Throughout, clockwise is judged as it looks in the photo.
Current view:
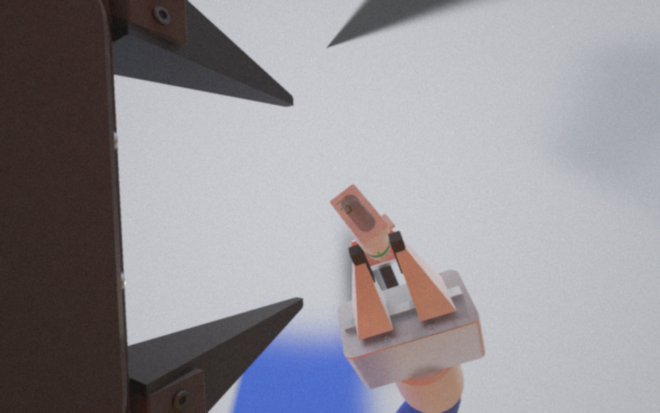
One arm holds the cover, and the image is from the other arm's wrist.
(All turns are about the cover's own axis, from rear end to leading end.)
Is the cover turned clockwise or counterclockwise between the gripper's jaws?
counterclockwise
